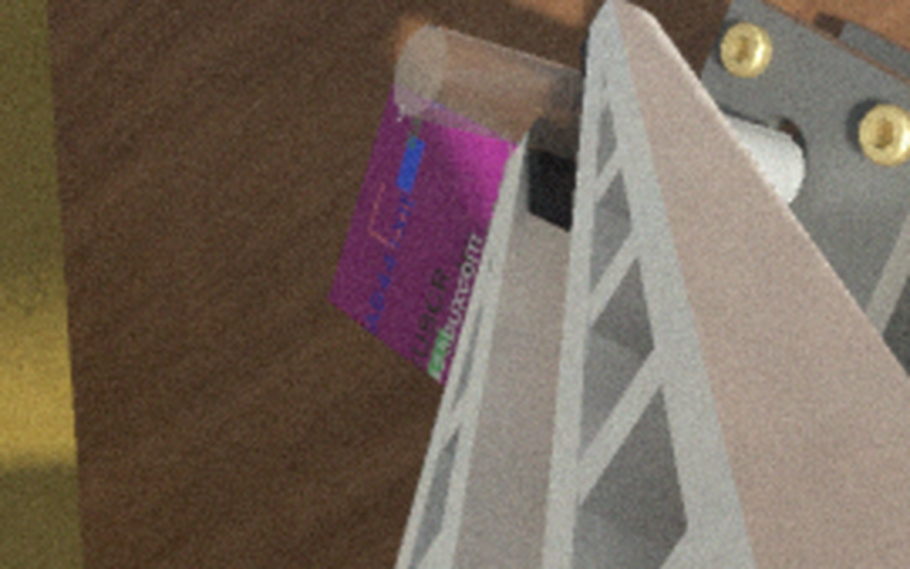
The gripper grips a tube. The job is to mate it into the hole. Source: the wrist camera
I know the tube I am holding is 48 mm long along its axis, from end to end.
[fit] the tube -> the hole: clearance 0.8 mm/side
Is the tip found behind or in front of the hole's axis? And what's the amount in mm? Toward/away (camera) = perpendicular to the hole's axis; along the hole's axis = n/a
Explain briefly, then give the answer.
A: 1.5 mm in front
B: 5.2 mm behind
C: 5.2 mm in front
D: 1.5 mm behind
Tip at (777,172), hole at (772,161)
Gap along the axis ≈ 0.6 mm
Pushed straight in, it lands at (781,172)
Its miss has a component of 10.8 px toward the viewer
Scale that way ≈ 7.07 px/mm
Offset = 10.8 / 7.07 = 1.5 mm
Final answer: A
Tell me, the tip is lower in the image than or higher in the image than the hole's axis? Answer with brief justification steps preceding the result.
Tip at (777,172), hole at (772,161)
Gap along the axis ≈ 0.6 mm
Pushed straight in, it lands at (781,172)
Its miss has a component of 10.0 px toward the bottom of the picture
Scale that way ≈ 9.13 px/mm
Offset = 10.0 / 9.13 = 1.1 mm
Final answer: lower
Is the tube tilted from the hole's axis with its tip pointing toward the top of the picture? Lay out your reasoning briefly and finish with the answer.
Tip at (777,172)
30 mm back along its center line: (568,112)
If it were straight, that would be at (583,140)
The difference has a component of 25.4 px toward the top of the picture
At about 10.29 px/mm, that's 25.4 / 10.29 = 2.5 mm
Its rear end leans asin(2.5 / 30) = 5° that way, so its tip points toward the bottom of the picture
Final answer: no
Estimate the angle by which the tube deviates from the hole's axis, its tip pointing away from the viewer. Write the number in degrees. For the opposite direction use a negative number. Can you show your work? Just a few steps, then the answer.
Tip at (777,172)
30 mm back along its center line: (568,112)
If it were straight, that would be at (583,140)
The difference has a component of 20.7 px away from the viewer
At about 6.96 px/mm, that's 20.7 / 6.96 = 3.0 mm
Its rear end leans asin(3.0 / 30) = 6° that way, so its tip points toward the viewer
Final answer: -6
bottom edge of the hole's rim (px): (765,207)
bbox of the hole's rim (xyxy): [737, 114, 808, 207]
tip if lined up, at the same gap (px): (768,160)
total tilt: 7 degrees
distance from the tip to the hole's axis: 1.9 mm
